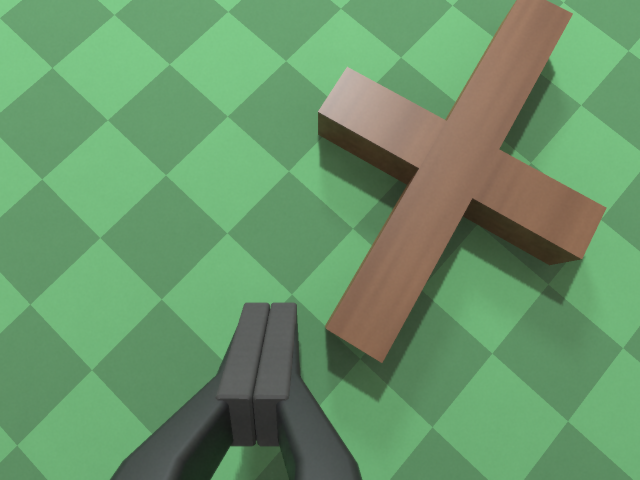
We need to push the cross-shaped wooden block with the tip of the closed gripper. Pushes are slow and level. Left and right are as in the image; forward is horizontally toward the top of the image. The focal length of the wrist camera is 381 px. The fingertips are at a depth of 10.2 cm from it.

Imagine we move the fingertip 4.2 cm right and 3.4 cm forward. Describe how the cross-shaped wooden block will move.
It slides, and turns counterclockwise by about 20° (seen from above).
